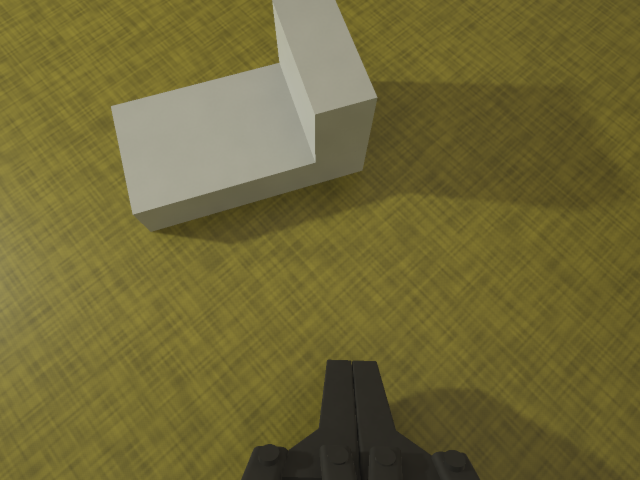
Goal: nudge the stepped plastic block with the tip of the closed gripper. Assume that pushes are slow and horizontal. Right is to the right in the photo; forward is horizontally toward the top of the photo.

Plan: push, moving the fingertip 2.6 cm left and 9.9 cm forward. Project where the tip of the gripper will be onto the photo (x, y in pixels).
(275, 110)

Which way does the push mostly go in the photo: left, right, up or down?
up

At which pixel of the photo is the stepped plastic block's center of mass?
(261, 123)

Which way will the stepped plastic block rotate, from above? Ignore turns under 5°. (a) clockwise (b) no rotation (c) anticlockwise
c
